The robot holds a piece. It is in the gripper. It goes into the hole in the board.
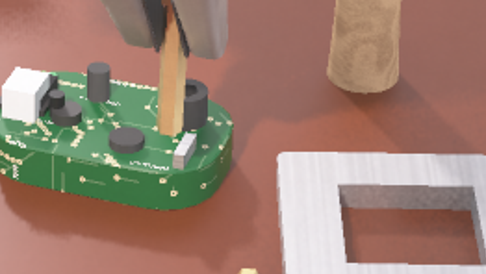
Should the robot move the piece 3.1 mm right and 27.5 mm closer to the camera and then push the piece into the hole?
Not yet. That move goes the wrong way. Roll the piece 3.7 degrees clockwise, as seen from its tail end. Move the piece 3.1 mm right and 27.5 mm farther from the camera. Then push it straight in.
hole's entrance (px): x=185, y=90
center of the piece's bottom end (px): x=169, y=130
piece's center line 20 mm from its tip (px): x=174, y=43
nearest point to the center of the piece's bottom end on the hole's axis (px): x=186, y=58
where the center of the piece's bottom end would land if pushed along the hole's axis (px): x=168, y=162
